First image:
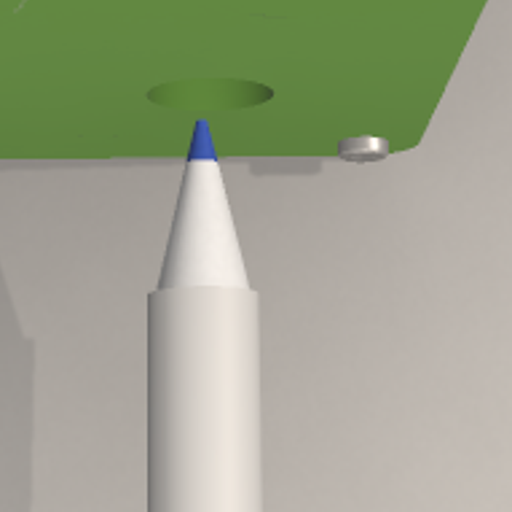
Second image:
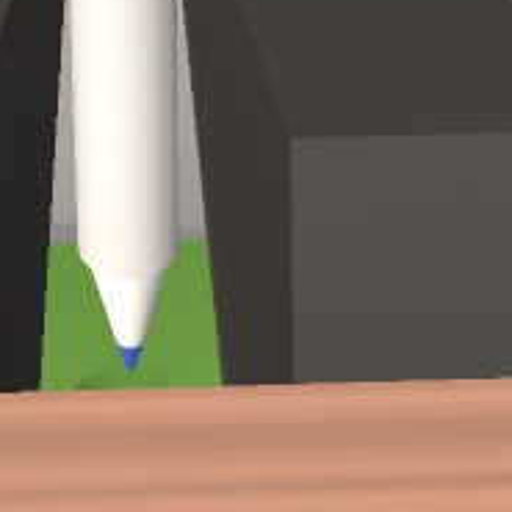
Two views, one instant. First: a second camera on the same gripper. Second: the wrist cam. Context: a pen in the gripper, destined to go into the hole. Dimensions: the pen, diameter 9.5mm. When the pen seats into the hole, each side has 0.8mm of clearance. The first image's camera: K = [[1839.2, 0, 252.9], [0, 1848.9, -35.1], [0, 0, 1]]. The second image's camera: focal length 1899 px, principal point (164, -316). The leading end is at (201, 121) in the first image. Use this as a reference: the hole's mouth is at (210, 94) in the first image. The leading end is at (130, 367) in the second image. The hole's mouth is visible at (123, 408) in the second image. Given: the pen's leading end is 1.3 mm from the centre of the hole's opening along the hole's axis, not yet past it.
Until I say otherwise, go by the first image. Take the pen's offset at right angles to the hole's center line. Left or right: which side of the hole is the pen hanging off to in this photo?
left
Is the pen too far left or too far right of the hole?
left
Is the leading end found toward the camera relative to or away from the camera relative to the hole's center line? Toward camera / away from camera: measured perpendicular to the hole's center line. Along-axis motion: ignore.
Away
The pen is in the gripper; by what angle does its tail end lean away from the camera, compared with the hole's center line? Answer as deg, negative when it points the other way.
0
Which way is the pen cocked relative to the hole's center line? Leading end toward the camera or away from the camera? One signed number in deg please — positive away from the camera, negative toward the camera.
0
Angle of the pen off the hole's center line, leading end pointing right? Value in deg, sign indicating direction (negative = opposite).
0
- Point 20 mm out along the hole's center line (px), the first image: (212, 331)
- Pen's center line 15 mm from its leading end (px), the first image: (203, 293)
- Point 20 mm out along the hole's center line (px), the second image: (119, 243)
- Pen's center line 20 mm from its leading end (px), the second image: (127, 203)
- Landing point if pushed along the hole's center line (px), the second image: (130, 377)
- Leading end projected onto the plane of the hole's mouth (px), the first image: (201, 106)
